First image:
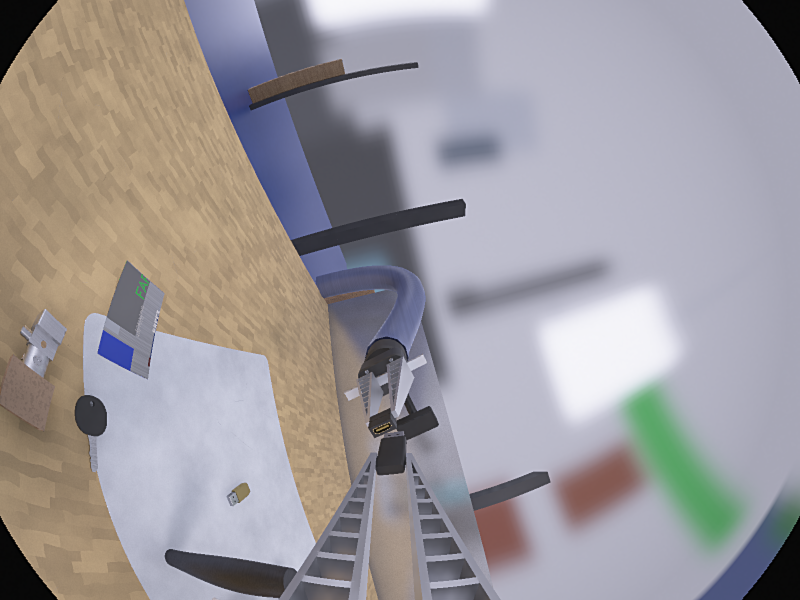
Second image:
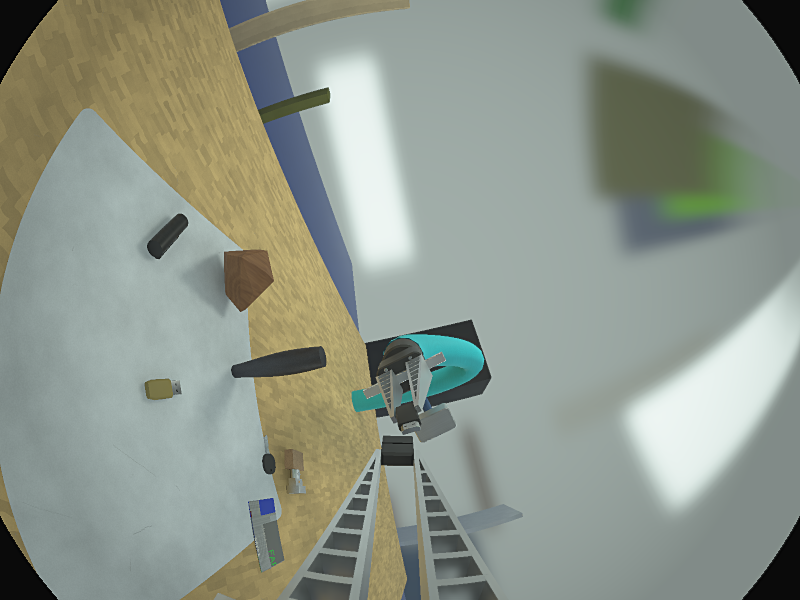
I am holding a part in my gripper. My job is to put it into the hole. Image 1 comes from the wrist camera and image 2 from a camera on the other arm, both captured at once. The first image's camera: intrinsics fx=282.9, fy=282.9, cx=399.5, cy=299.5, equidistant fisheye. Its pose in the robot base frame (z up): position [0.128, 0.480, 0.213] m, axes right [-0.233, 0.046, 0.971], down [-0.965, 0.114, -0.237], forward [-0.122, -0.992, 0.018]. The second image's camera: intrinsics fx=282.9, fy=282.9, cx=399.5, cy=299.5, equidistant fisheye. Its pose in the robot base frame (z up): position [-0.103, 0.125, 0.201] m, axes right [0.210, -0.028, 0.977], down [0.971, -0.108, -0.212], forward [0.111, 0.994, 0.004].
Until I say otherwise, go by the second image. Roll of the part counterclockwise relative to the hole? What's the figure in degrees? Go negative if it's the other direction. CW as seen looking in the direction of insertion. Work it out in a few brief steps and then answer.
Across its tip, its midline runs from [401, 432] to [420, 427]
Matched to the hole, that would run from [401, 430] to [420, 429]
So it's rolled about 17° clockwise
=> -17
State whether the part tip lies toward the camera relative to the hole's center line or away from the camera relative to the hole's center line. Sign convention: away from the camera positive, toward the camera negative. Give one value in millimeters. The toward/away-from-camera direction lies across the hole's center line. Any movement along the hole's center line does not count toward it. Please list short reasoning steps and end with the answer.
Tip at [411, 430], hole at [397, 442]
Gap along the axis ≈ 15.9 mm
Pushed straight in, it lands at [411, 440]
Its miss has a component of 1.4 px toward the camera
Scale that way ≈ 1.24 px/mm
Offset = 1.4 / 1.24 = 1.1 mm
=> -1.1
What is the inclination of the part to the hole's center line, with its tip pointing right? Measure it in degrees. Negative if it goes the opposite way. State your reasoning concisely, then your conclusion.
Tip at [411, 430]
30 mm back along its center line: [406, 414]
If it were straight, that would be at [409, 414]
The difference has a component of 3.0 px left
At about 1.21 px/mm, that's 3.0 / 1.21 = 2.5 mm
Its rear end leans asin(2.5 / 30) = 5° that way, so its tip points right
=> 5
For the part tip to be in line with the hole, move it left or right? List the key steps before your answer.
Tip at [411, 430], hole at [397, 442]
Gap along the axis ≈ 15.9 mm
Pushed straight in, it lands at [411, 440]
Its miss has a component of 14.3 px right
Scale that way ≈ 1.48 px/mm
Offset = 14.3 / 1.48 = 9.7 mm
=> Left
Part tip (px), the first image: [394, 434]
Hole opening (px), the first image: [382, 428]
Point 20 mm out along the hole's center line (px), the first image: [381, 440]
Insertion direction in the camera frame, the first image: [-0.03, -0.01, 1.00]
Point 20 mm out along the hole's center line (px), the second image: [397, 429]
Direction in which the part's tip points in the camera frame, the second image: [0.08, 0.01, -1.00]
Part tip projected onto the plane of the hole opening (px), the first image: [394, 425]
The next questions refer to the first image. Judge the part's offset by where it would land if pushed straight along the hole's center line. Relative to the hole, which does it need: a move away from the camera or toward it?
away
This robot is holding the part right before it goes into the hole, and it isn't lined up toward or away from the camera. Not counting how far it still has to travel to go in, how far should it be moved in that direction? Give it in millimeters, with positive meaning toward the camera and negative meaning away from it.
-3.2 mm
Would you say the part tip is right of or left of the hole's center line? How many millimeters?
Right, 9.2 mm
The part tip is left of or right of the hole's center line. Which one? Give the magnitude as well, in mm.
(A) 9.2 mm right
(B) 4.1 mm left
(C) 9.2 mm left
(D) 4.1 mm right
A
